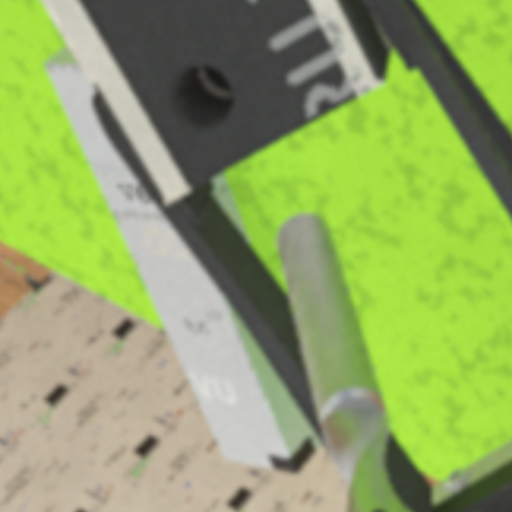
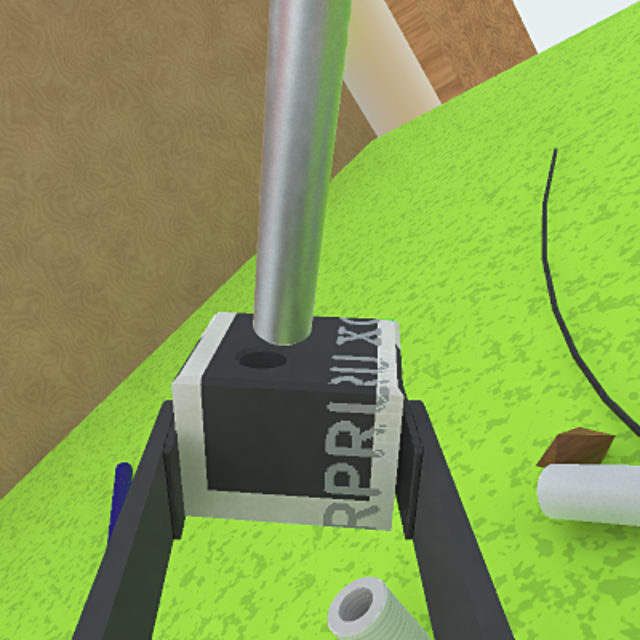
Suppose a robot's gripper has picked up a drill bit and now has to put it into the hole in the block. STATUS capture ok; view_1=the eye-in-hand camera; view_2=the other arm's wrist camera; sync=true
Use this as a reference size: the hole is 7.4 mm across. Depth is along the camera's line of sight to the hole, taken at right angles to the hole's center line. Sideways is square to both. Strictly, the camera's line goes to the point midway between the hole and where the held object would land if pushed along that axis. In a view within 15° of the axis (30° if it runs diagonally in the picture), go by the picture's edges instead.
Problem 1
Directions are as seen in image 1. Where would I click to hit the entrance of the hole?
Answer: (203, 97)
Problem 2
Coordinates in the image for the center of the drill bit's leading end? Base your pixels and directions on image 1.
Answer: (304, 237)
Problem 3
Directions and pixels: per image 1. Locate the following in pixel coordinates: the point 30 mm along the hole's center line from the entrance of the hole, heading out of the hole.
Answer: (160, 157)
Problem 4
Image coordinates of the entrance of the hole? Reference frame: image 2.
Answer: (263, 356)
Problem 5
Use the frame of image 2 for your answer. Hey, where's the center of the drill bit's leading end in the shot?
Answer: (281, 331)
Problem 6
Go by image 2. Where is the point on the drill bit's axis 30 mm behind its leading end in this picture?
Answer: (305, 61)
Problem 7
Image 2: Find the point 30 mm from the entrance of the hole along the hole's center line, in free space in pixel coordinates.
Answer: (259, 147)
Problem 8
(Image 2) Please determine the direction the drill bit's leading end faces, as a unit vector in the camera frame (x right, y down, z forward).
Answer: [-0.08, 0.72, 0.69]
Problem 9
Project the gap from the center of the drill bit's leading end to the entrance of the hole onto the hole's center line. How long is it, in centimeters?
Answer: 1.15 cm
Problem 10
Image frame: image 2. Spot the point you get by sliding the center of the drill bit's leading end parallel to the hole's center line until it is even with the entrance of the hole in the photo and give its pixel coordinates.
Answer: (282, 415)
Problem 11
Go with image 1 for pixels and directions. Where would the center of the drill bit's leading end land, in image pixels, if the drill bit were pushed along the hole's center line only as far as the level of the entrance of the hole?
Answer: (312, 210)
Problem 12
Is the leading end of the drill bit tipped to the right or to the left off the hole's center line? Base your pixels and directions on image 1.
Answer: left
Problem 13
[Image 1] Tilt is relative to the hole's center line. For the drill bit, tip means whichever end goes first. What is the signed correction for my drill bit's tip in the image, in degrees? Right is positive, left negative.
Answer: 15°
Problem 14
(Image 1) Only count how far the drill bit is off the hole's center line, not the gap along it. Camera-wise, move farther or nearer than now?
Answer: Nearer
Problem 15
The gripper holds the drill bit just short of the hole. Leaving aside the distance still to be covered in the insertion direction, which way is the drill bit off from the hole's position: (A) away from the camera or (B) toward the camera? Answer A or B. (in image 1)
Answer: A
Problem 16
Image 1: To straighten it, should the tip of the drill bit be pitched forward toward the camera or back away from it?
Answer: The tip should be pitched back away from the camera.
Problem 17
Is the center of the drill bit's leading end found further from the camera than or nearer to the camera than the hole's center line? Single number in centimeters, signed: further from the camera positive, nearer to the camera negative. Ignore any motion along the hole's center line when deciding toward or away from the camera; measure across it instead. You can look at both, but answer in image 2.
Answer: -1.91
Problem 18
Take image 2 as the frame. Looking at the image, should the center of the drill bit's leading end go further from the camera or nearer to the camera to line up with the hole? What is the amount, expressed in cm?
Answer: further, 1.91 cm
